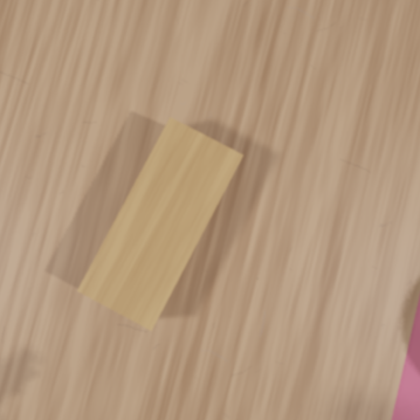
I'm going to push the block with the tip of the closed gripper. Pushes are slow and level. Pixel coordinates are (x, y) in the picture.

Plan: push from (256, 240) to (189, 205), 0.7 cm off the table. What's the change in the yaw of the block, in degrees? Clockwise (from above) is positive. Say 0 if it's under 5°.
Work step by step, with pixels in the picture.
In the picture, it goes mostly left.
The center of mass is at (162, 222).
The push's line passes above the center of mass.
Pushing left, above the center of mass, turns it counterclockwise.
Answer: -18
